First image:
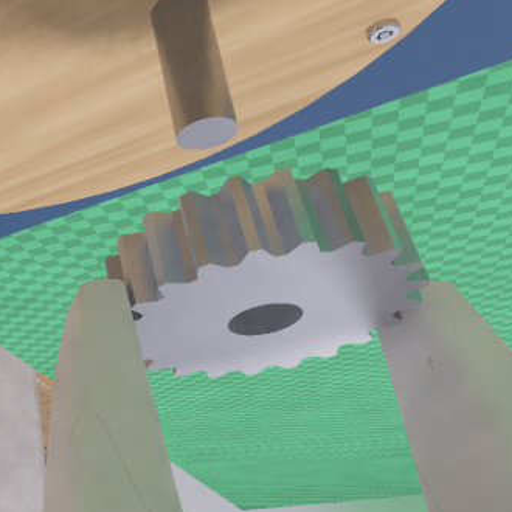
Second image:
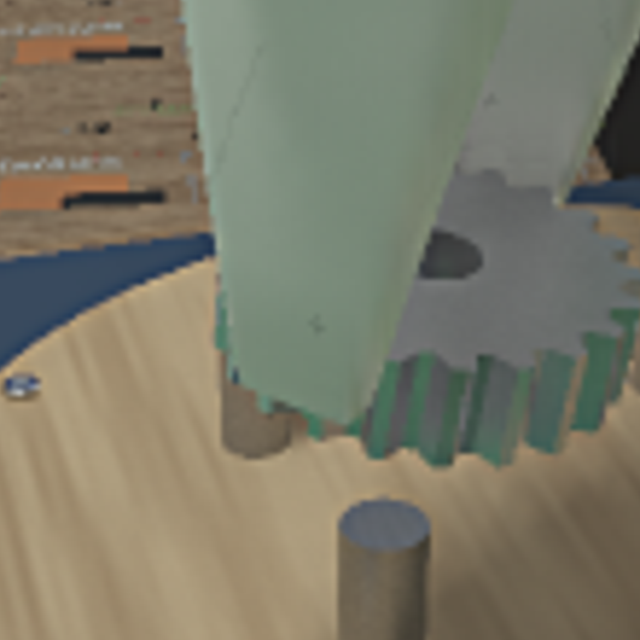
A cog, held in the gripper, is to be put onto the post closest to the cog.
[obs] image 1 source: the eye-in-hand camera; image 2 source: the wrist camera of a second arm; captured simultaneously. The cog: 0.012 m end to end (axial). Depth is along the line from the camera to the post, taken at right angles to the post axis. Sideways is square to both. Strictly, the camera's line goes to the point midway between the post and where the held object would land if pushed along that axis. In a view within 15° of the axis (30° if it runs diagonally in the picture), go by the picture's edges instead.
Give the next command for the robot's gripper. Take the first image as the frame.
Tilt the cog's back end 3° left and 7° to the far side, pivoting on its leading end. Move the cog 1.7 mm left and 2.9 mm to the far side. Then push it straight on.
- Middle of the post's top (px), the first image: [206, 134]
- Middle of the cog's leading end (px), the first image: [245, 253]
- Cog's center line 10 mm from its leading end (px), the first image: [260, 306]
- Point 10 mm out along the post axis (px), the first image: [217, 181]
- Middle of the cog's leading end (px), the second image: [415, 347]
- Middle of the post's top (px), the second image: [384, 523]
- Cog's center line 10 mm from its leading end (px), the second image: [429, 272]
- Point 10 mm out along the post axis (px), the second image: [386, 454]
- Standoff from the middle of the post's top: 25.5 mm
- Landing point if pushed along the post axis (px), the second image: [409, 531]
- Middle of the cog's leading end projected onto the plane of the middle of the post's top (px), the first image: [215, 123]

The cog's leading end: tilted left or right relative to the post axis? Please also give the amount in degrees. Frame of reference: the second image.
7° left

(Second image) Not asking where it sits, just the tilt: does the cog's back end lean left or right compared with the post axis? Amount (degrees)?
7° right

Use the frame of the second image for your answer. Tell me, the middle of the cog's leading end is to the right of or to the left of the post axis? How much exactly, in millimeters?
3.0 mm right
